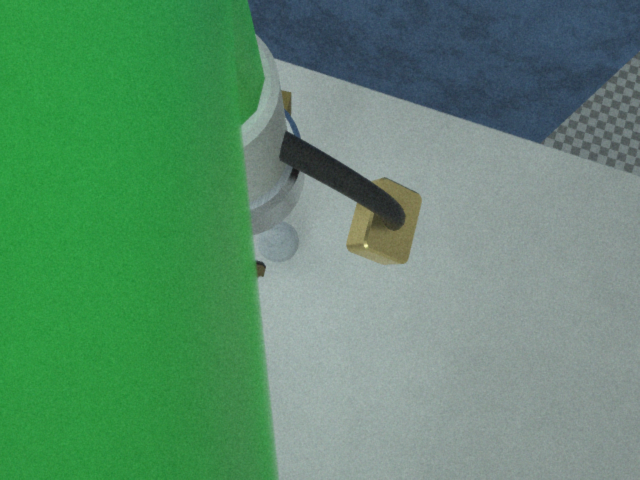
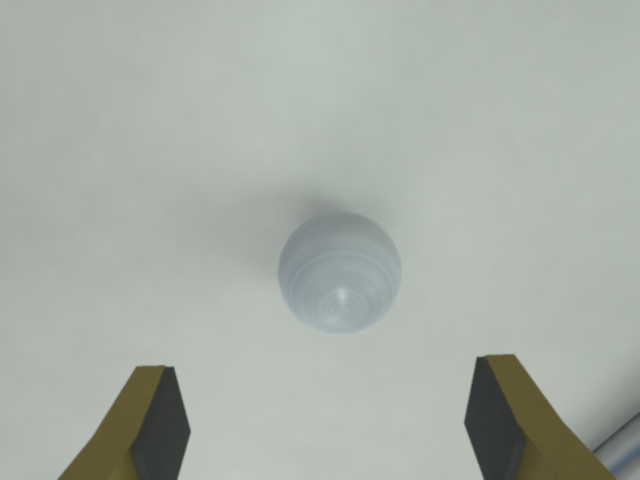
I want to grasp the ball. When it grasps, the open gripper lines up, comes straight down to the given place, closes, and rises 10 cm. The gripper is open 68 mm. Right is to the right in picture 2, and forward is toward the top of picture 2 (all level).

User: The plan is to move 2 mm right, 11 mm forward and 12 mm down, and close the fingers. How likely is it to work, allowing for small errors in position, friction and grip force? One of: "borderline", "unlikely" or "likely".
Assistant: unlikely
